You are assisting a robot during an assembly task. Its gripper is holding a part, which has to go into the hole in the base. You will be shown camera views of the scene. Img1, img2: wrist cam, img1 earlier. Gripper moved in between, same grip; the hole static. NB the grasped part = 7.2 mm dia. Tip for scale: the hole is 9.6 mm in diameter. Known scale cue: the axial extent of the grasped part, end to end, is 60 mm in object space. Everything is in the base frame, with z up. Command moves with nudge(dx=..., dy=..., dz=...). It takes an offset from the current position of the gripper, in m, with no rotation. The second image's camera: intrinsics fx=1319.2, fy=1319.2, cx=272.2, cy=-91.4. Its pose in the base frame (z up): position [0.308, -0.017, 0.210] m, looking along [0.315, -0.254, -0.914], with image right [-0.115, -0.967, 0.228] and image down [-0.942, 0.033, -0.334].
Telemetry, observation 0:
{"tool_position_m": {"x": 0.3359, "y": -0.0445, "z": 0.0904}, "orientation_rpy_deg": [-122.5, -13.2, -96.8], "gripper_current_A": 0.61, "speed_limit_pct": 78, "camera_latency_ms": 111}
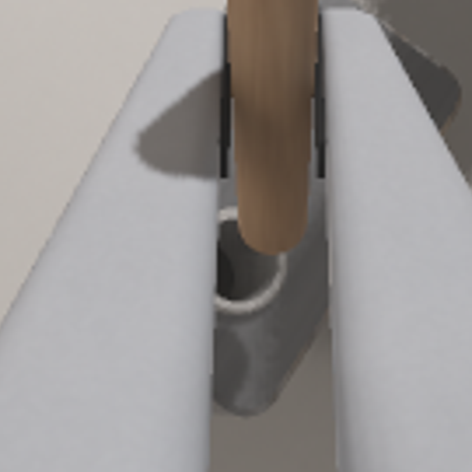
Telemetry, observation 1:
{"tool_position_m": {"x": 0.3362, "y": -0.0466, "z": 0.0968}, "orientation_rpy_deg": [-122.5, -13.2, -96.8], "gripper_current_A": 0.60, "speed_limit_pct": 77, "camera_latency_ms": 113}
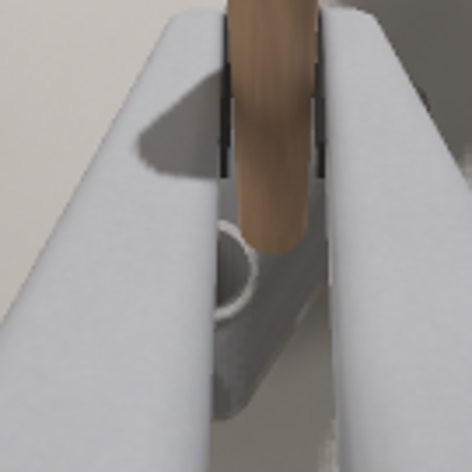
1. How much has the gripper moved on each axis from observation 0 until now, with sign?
{"x": 0.0003, "y": -0.0021, "z": 0.0064}
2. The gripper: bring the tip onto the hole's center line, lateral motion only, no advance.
nudge(dx=-0.0027, dy=0.0025, dz=0.0000)
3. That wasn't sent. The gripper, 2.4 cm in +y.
nudge(dx=0.0000, dy=0.0240, dz=0.0000)
